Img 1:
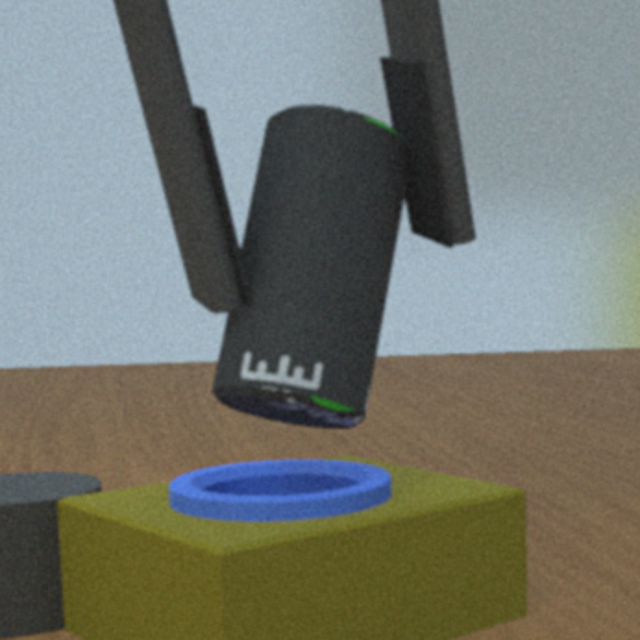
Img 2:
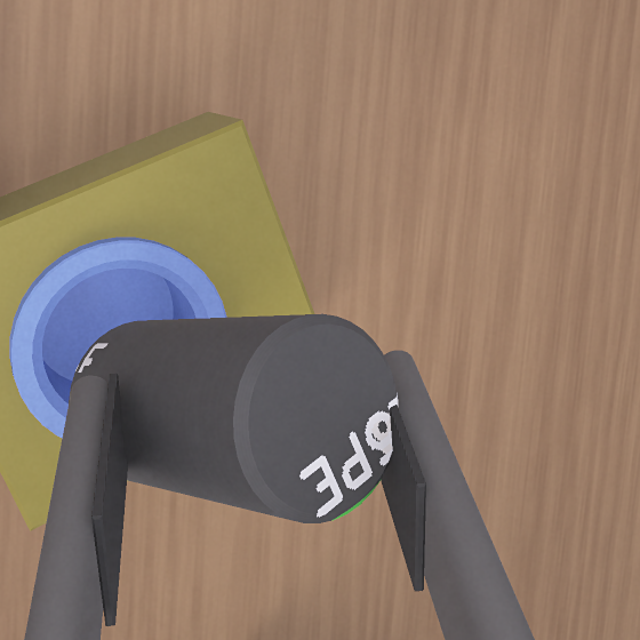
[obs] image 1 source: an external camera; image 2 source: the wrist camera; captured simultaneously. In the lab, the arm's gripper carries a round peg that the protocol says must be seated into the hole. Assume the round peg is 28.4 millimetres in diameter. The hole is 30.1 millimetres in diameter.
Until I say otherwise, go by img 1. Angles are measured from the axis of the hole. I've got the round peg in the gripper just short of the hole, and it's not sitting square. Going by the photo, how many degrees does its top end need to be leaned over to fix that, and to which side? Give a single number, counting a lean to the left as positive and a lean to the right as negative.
12°
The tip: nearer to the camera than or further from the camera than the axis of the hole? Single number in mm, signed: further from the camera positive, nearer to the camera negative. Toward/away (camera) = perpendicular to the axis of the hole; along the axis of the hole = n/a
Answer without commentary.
-6
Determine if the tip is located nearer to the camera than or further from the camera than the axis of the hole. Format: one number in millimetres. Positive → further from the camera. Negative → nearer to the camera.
-6
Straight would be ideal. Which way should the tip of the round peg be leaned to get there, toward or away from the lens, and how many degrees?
Away from the lens, 17°
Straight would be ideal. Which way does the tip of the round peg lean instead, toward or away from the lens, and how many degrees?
Toward the lens, 17°
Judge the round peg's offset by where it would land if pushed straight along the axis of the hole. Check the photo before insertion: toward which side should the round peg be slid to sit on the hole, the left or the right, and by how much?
The left, 1 mm
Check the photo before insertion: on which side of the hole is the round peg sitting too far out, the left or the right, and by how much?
The right, 1 mm
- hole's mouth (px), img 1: [282, 477]
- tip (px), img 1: [287, 413]
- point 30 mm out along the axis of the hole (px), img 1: [277, 320]
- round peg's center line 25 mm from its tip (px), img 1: [312, 285]
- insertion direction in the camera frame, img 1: [0.00, 0.99, 0.14]
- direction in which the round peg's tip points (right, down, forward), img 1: [-0.15, 0.97, -0.19]
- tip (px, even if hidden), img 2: [140, 399]
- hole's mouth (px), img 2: [124, 347]
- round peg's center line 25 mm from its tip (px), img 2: [212, 406]
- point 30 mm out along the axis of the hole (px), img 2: [160, 397]
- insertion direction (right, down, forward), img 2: [-0.38, -0.17, 0.91]
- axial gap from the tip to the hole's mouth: 13 mm
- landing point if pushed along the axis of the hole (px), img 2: [126, 377]
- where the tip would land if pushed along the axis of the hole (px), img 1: [290, 483]
